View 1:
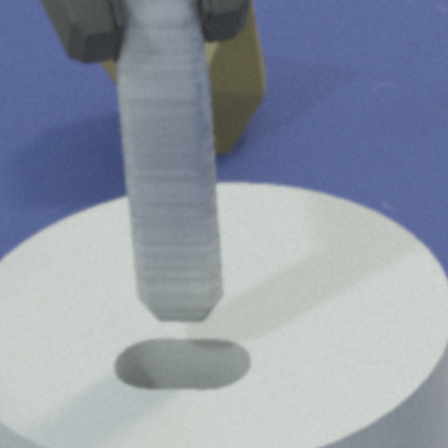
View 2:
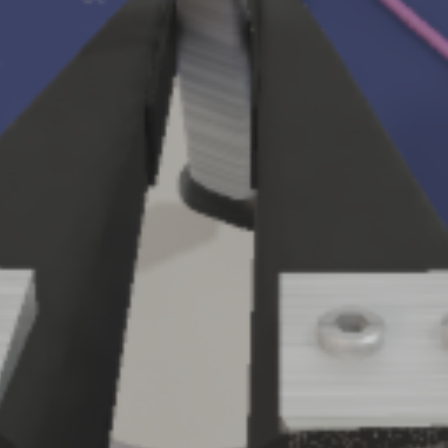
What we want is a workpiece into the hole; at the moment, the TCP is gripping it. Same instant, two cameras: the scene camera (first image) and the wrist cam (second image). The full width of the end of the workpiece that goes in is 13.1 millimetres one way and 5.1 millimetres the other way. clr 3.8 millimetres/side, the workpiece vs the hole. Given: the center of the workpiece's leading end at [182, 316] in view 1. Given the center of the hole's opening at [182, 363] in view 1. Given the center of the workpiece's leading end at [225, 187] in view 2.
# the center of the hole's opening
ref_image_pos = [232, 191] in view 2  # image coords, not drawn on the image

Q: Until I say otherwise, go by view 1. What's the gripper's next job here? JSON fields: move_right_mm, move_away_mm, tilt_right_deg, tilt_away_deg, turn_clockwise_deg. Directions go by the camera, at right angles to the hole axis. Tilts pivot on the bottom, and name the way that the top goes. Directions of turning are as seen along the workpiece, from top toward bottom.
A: {"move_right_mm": -0.5, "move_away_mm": -2.6, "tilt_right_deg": 0, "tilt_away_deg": 0, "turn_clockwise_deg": 0}
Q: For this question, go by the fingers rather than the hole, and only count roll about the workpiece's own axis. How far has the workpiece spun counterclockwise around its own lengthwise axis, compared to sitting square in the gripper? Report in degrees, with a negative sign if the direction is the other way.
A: -22
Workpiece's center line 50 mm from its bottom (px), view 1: [158, 21]
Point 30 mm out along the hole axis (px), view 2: [227, 111]
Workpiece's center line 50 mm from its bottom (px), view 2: [214, 35]
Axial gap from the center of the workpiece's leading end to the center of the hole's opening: 7 mm
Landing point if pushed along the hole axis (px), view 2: [226, 203]
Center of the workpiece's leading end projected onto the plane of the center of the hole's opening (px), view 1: [185, 353]
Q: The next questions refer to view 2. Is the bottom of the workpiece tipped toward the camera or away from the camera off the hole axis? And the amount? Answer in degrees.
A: 0°
